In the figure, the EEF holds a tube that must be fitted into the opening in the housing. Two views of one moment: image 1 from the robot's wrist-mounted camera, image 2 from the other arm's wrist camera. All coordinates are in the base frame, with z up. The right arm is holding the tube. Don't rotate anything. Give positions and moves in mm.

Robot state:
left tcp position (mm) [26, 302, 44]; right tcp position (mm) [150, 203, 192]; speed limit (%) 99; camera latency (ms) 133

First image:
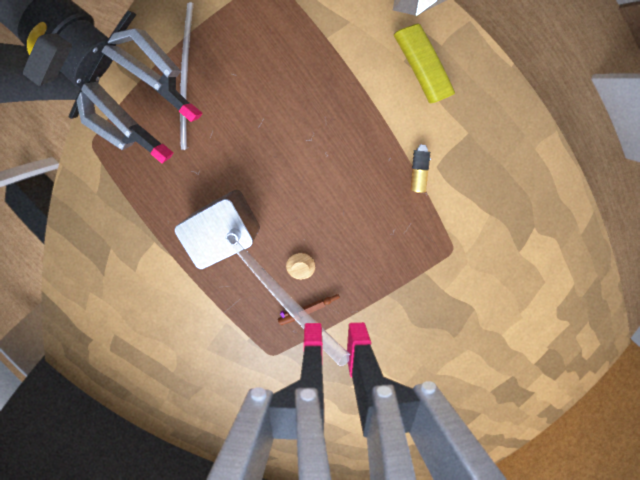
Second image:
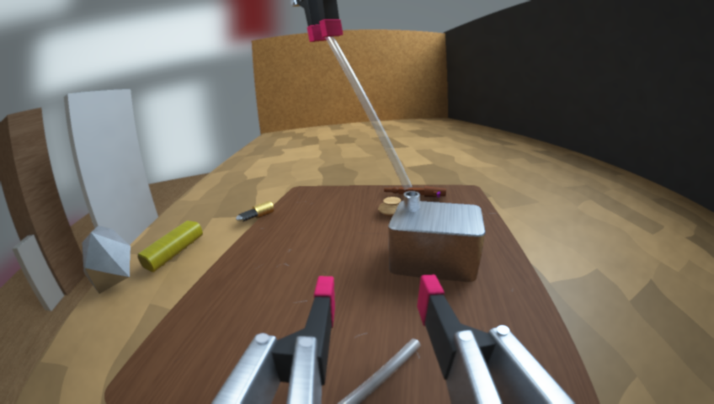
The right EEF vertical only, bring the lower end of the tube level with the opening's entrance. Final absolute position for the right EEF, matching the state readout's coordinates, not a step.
[150, 203, 186]
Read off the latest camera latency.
133 ms
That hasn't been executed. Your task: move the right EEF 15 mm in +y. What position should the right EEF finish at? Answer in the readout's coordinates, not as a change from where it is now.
[150, 218, 192]
